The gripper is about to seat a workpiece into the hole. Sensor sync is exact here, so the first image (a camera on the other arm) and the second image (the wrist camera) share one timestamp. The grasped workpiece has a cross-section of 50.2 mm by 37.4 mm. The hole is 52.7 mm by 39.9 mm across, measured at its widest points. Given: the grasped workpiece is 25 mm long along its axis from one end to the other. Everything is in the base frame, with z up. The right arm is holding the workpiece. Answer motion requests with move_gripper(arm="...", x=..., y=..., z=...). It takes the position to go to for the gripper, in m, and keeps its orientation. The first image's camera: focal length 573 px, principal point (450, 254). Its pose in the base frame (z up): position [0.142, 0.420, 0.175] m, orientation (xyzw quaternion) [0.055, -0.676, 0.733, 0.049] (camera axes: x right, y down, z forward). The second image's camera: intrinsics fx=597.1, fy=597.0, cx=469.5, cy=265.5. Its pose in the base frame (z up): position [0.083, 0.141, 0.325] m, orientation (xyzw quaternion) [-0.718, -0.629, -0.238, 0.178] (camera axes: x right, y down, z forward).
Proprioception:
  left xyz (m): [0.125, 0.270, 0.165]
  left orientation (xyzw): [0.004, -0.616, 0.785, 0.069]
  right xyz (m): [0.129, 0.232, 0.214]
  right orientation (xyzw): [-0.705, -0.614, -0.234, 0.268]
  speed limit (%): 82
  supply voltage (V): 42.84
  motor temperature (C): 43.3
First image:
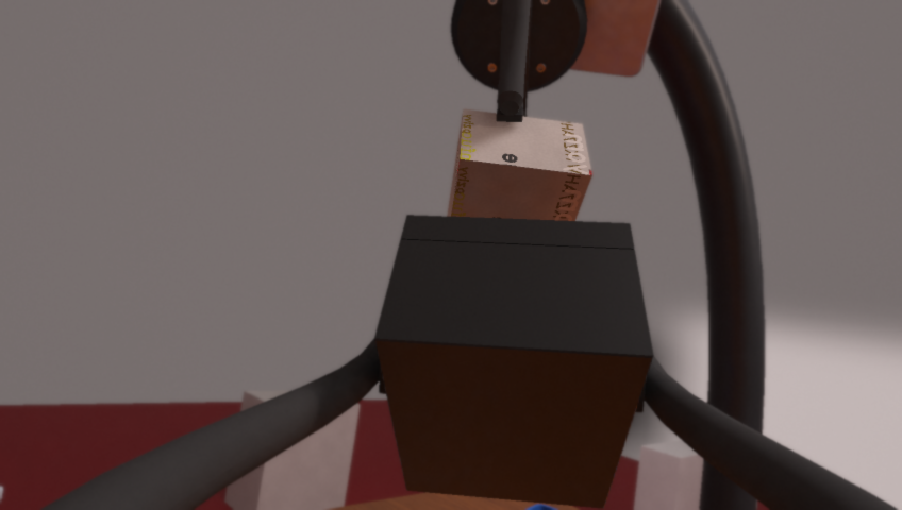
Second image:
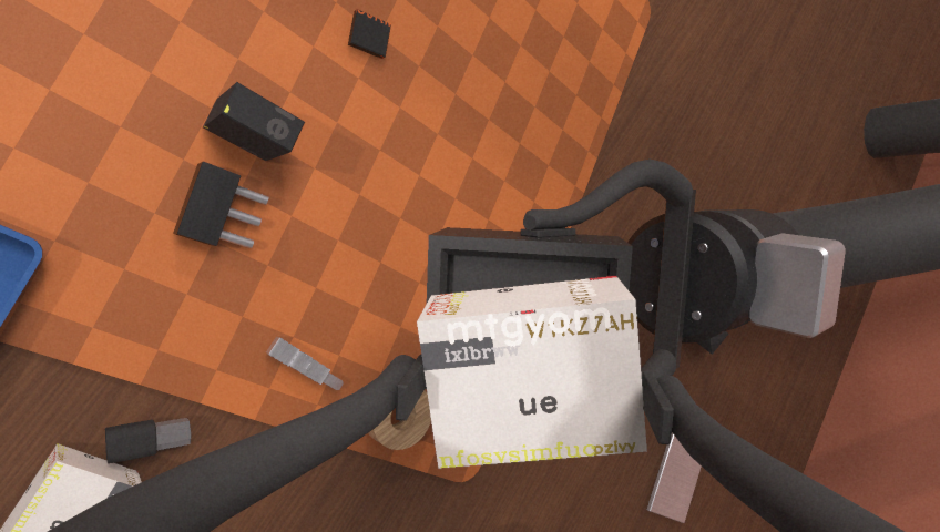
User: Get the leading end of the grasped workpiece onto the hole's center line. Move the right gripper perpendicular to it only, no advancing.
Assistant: move_gripper(arm="right", x=0.127, y=0.230, z=0.212)
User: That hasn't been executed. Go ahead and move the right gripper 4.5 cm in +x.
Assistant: move_gripper(arm="right", x=0.174, y=0.232, z=0.214)
